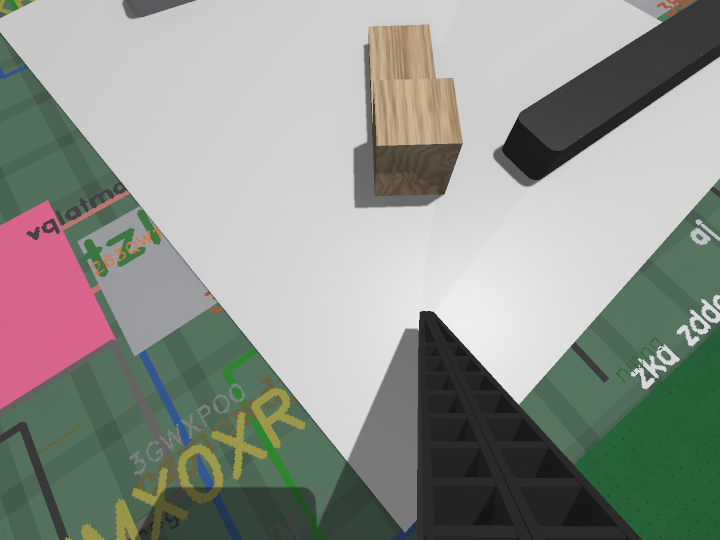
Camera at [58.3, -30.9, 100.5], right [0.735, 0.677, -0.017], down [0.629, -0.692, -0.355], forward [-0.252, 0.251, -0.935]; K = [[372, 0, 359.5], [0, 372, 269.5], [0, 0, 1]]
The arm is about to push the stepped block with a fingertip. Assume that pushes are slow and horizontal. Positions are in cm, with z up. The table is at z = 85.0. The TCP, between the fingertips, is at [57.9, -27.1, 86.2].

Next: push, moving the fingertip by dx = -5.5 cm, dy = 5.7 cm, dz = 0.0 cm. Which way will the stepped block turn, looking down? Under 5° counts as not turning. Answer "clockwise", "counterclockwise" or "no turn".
no turn

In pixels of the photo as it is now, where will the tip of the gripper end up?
[410, 158]

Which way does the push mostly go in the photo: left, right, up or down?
up

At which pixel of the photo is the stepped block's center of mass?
[407, 116]

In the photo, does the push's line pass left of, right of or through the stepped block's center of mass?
Through it
